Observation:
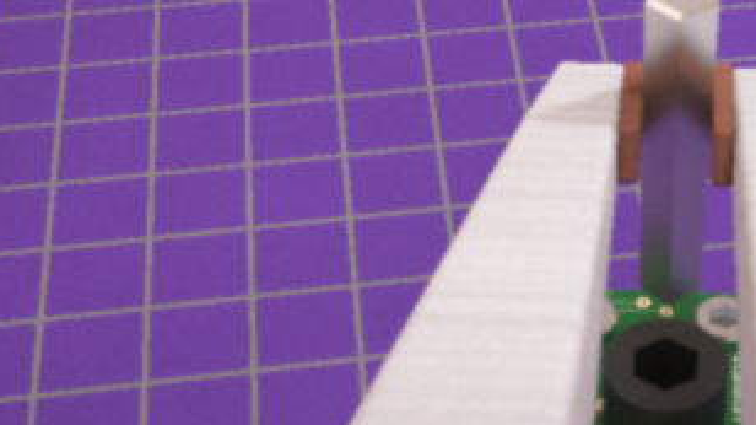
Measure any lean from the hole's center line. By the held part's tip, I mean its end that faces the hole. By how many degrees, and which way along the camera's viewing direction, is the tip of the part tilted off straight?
15° away from the camera

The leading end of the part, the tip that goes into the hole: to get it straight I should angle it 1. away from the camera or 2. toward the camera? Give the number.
2

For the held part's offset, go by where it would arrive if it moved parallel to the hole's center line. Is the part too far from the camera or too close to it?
Too far from the camera, by 4.0 mm.

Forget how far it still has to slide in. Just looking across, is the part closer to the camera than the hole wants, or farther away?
farther away
